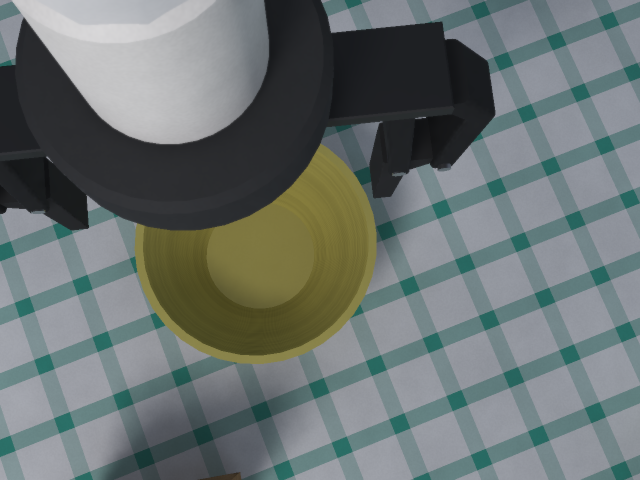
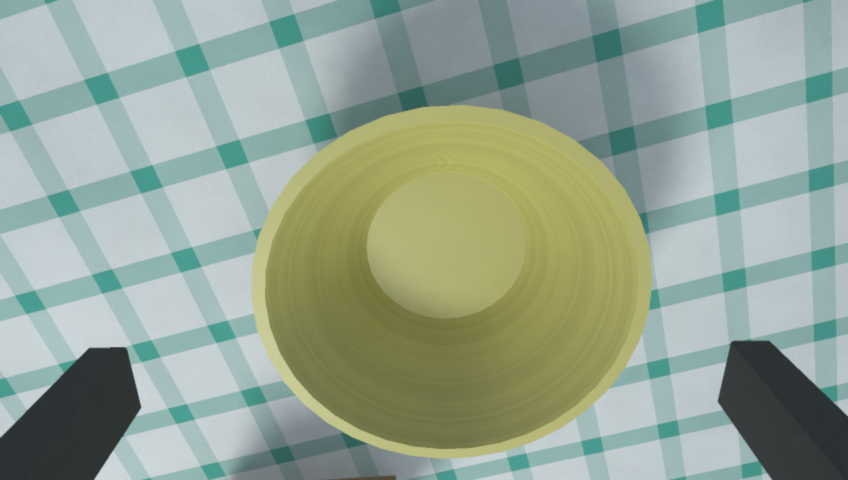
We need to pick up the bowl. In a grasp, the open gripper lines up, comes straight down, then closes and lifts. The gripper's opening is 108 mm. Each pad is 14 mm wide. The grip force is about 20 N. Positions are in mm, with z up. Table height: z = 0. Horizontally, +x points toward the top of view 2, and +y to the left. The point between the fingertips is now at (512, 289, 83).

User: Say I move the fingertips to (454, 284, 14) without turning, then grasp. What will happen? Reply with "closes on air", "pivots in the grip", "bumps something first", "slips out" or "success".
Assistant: slips out

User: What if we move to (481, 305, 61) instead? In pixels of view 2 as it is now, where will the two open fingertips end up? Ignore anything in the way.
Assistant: (133, 430) and (587, 425)

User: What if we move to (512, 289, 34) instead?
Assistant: (218, 262) and (636, 257)

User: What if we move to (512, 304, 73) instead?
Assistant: (79, 348) and (624, 343)
